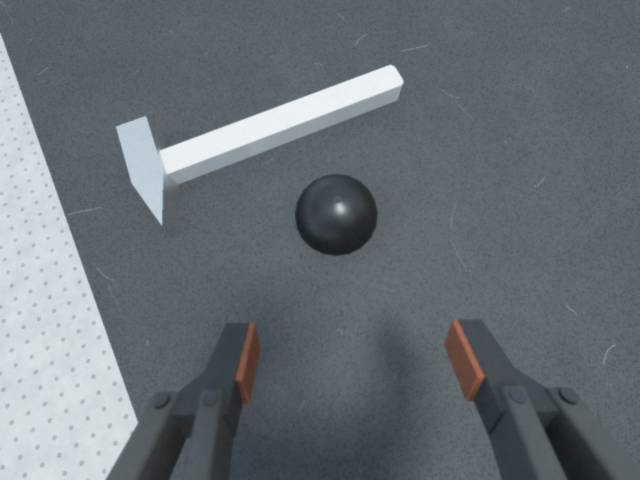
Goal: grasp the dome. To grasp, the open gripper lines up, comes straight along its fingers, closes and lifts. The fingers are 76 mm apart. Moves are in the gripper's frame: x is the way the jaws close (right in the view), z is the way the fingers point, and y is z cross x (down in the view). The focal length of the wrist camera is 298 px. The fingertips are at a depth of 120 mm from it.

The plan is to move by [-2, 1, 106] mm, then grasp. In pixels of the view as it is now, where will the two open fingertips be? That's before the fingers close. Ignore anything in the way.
[281, 210] and [390, 208]

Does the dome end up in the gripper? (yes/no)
yes

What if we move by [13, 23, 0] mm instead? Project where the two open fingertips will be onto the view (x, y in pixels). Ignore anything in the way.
[295, 367] and [466, 365]

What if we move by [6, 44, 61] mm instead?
[293, 302] and [409, 300]
